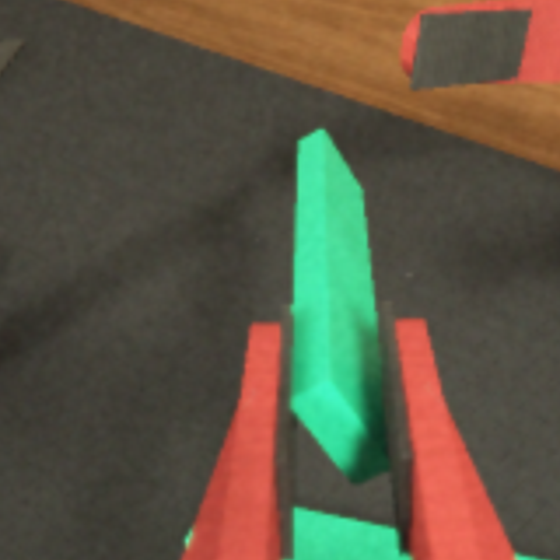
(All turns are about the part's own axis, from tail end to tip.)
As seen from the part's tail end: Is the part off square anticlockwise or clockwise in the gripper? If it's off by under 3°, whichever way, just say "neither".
Anticlockwise
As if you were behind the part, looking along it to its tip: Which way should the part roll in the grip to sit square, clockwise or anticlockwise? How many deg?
29.7° clockwise
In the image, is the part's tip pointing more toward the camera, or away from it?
Away
